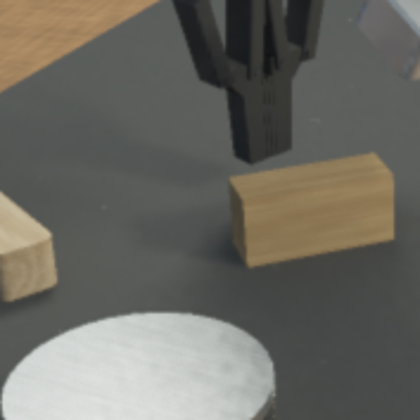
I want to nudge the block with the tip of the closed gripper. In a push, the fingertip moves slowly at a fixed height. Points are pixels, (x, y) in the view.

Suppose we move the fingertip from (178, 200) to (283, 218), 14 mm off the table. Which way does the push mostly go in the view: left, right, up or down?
right

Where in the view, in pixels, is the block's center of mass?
(312, 208)

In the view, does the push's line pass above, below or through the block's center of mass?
Below it

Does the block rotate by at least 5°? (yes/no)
yes
